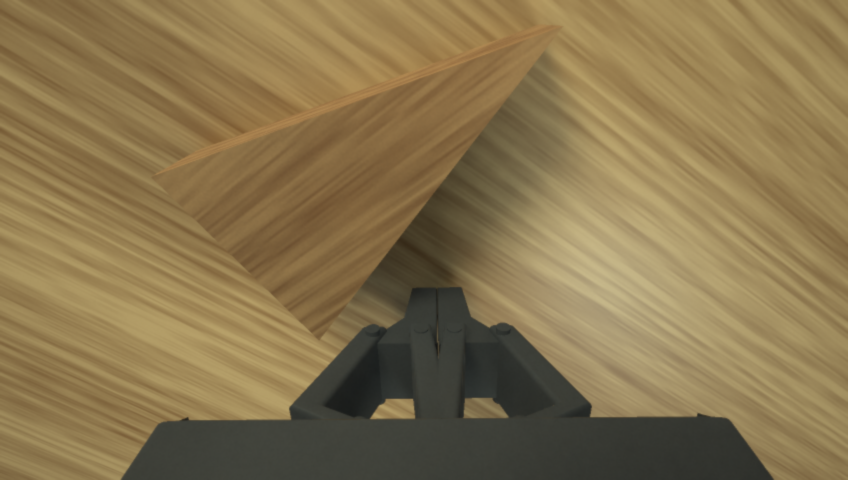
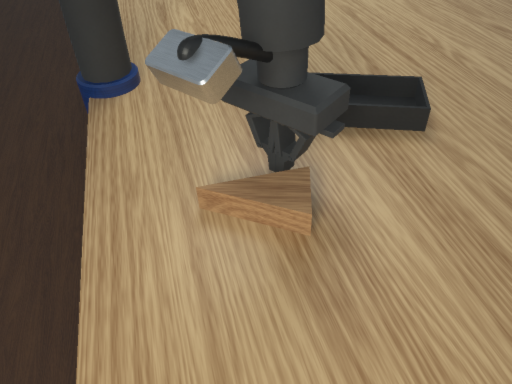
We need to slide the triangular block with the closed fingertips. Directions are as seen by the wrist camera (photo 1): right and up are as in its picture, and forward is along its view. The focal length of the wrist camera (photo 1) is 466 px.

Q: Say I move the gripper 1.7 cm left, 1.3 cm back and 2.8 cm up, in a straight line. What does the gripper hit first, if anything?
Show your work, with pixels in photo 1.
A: Path of the gripper's tip: [437, 312] to [389, 239]
Height above the table: 0.5 cm to 0.5 cm
After 1.5 cm, a finger hits the triangular block at [356, 291].
Answer: The triangular block
